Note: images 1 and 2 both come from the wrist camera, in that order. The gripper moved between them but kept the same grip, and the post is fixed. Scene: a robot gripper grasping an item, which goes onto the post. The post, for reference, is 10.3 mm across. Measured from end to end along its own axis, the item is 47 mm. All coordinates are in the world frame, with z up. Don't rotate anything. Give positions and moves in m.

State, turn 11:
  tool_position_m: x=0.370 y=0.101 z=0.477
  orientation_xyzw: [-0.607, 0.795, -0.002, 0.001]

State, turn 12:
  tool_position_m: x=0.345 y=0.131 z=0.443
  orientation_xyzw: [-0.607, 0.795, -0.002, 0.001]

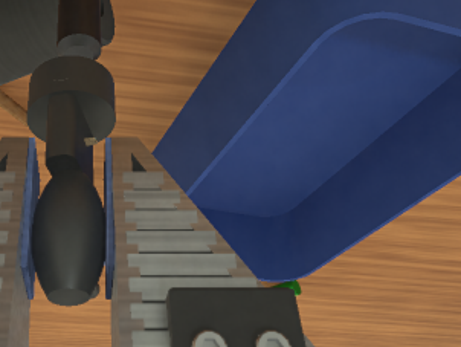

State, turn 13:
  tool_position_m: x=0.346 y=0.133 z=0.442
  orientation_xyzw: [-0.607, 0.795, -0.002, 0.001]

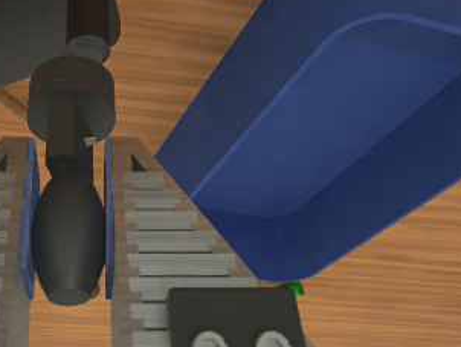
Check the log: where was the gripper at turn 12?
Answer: x=0.345 y=0.131 z=0.443
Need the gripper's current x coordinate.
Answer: 0.346 m
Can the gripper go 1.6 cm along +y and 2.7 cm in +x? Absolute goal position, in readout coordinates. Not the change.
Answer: x=0.373 y=0.149 z=0.442
